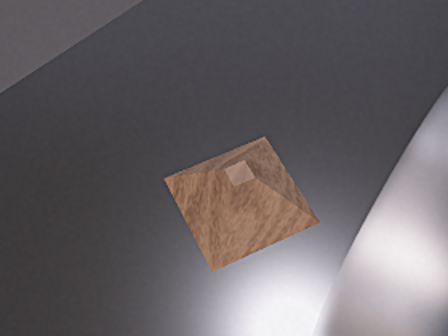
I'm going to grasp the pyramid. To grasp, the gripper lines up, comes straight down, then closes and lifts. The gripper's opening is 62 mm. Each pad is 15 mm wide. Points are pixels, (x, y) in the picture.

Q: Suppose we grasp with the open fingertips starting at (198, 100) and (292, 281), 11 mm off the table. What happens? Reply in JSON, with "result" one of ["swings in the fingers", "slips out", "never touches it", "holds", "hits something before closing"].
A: {"result": "slips out"}
